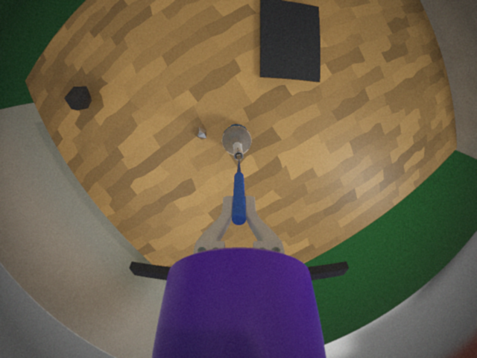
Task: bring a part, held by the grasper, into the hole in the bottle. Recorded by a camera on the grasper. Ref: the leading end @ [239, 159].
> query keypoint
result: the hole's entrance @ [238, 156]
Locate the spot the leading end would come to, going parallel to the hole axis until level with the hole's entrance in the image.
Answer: [238, 157]

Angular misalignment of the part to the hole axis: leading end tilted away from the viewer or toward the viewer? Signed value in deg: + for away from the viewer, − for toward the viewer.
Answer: 0

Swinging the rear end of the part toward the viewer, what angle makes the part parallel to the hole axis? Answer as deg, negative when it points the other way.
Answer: 0

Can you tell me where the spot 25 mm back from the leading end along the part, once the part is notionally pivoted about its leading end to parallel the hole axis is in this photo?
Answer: [239, 166]

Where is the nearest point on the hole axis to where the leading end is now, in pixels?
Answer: [238, 158]

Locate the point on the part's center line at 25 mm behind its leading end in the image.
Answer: [239, 166]

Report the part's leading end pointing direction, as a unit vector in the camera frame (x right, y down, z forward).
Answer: [0.00, -0.35, 0.94]
